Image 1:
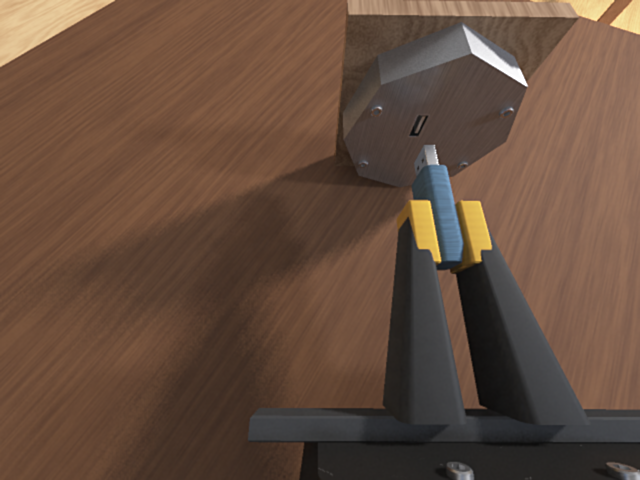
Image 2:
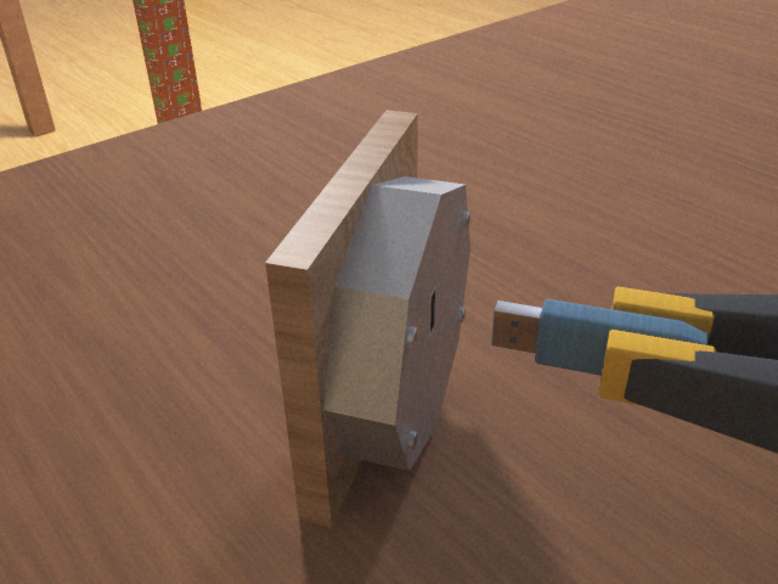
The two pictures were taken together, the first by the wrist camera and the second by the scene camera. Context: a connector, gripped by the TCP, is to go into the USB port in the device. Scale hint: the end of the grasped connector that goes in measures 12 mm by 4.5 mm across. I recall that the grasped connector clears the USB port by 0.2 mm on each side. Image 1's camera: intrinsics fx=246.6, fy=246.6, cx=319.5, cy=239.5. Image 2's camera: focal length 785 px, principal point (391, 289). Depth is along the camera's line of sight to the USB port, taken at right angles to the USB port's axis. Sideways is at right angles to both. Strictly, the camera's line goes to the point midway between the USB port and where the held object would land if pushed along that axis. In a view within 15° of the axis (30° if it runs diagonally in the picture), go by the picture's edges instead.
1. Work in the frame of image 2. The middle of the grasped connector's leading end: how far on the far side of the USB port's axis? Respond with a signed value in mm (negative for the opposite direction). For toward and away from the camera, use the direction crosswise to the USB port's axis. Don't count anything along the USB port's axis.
0.1
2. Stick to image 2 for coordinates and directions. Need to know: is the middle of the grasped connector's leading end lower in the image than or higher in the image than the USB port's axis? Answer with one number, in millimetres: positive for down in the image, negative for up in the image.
-0.1
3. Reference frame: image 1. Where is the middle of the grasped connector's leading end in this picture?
(423, 154)
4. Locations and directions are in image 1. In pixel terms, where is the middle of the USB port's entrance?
(418, 126)
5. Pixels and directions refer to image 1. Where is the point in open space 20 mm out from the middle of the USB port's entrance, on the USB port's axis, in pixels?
(424, 160)
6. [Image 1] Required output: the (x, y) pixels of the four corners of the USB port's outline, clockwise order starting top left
(418, 115), (428, 115), (418, 136), (408, 136)
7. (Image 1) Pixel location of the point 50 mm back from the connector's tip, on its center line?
(443, 261)
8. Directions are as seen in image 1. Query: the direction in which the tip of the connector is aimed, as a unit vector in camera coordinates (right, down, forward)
[0.01, -0.93, 0.37]
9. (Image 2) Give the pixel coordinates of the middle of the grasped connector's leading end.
(493, 323)
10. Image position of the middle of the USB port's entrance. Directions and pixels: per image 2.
(432, 312)
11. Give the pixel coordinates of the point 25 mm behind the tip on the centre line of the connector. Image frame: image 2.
(590, 340)
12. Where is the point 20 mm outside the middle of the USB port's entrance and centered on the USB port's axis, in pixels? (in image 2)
(506, 325)
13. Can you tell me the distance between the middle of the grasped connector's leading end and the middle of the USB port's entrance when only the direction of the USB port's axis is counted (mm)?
16.6 mm
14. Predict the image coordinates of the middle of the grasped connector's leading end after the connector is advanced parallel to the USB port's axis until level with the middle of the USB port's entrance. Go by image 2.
(432, 312)
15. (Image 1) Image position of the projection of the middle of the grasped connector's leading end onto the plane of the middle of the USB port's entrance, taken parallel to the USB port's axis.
(418, 126)
